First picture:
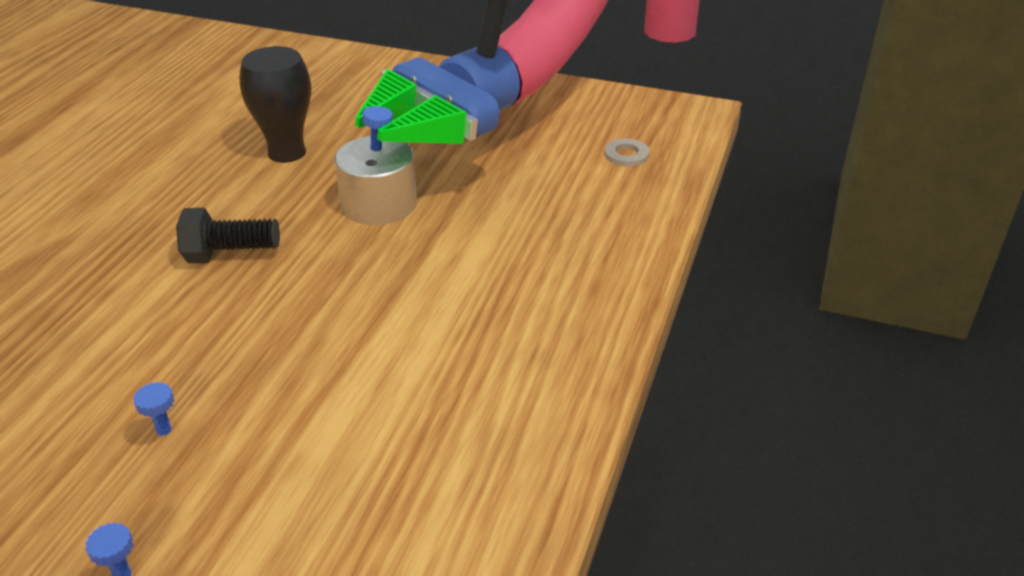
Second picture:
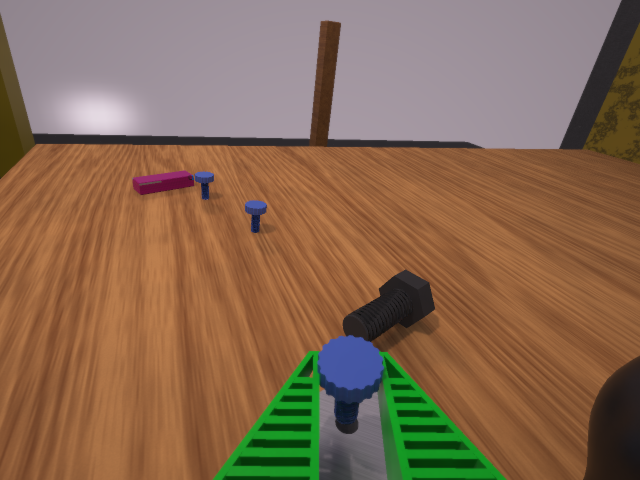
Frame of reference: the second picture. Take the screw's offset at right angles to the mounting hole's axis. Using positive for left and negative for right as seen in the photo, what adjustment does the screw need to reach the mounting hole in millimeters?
-1.0 mm
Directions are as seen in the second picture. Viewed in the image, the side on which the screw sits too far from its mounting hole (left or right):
Left
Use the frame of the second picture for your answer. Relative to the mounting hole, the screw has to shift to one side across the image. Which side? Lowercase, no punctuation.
right
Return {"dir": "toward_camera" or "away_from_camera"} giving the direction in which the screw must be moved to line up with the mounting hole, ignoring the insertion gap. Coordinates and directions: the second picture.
{"dir": "away_from_camera"}
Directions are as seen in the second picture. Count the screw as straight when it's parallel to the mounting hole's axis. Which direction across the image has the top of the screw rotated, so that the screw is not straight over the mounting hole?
Left
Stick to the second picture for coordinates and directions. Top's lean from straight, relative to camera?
6° toward the camera.
